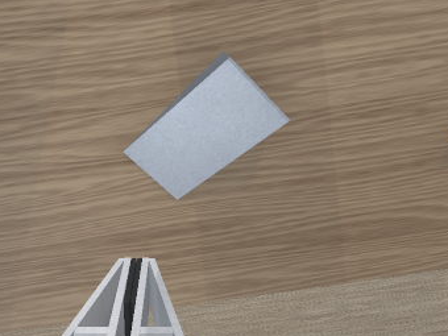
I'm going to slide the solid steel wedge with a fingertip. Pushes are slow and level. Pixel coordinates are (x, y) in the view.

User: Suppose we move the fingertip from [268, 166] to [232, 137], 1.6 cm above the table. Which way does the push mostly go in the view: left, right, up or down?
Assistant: left

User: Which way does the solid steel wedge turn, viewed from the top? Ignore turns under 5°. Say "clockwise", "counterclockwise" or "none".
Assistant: none
